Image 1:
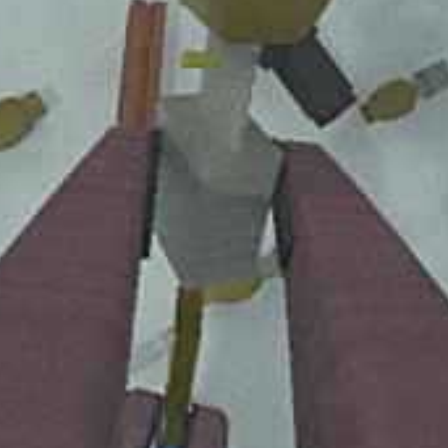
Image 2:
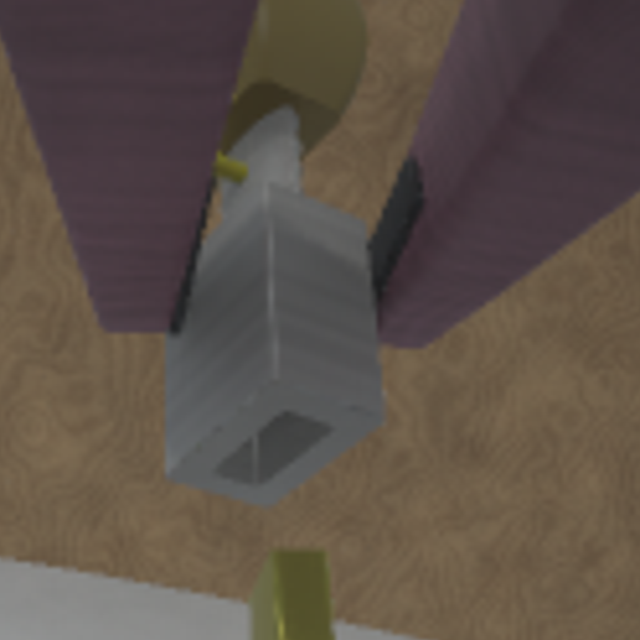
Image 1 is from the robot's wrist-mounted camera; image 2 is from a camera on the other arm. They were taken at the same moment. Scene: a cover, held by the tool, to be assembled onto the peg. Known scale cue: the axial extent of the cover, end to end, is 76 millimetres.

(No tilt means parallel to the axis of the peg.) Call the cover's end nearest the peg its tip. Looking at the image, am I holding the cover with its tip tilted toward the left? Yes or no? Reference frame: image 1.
Yes

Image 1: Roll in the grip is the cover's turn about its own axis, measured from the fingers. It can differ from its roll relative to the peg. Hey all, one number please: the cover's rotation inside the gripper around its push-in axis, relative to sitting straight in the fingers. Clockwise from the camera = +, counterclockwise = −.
-22°

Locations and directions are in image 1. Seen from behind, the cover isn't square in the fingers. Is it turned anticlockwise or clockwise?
anticlockwise

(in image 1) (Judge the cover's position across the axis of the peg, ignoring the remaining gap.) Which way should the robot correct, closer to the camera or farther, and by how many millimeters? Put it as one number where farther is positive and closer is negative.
-2.6 mm

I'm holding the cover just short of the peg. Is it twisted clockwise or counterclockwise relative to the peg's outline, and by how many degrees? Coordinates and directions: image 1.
Counterclockwise, 22 degrees.

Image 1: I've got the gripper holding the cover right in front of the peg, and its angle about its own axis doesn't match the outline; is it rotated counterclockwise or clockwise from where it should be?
It's rotated 22° counterclockwise from where it should be.

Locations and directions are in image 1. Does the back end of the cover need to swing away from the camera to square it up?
No

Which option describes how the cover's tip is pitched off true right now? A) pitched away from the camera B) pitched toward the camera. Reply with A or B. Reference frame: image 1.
B
